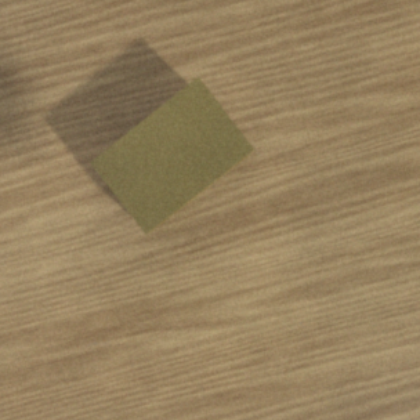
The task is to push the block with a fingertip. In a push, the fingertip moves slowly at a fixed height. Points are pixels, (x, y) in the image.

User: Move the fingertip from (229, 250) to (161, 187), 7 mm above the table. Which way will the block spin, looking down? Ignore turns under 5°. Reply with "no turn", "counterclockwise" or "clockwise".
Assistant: clockwise
